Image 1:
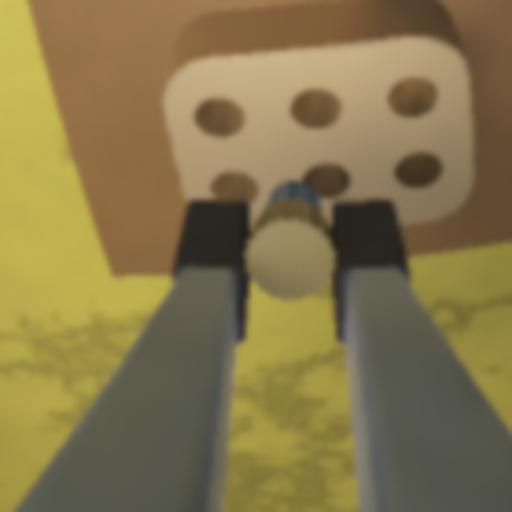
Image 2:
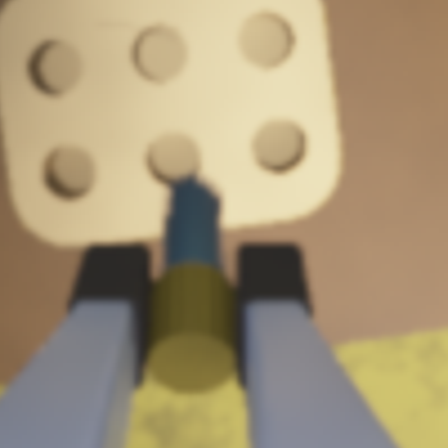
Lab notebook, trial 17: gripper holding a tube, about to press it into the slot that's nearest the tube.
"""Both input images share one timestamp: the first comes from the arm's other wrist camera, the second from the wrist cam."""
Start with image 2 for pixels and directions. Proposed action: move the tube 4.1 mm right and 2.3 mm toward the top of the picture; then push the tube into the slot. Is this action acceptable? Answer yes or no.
No. That move goes the wrong way. Swing the tube's rear end 30° toward the top of the picture, pivoting on its tip. Move the tube 4.1 mm left and 2.3 mm toward the top of the picture. Then guide it straight in.
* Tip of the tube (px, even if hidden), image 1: x=294, y=205
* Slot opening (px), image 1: x=315, y=109
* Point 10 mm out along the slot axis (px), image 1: x=316, y=139
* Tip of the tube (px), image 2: x=193, y=195
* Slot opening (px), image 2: x=173, y=159
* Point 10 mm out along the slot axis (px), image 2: x=171, y=165
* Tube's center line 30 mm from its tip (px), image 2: x=192, y=334
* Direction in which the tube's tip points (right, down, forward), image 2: [-0.02, -0.56, 0.83]
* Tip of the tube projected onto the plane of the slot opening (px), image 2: x=196, y=172
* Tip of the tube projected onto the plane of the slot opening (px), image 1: x=294, y=99
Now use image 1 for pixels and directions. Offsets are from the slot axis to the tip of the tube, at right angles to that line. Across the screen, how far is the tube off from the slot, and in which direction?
4.1 mm to the left
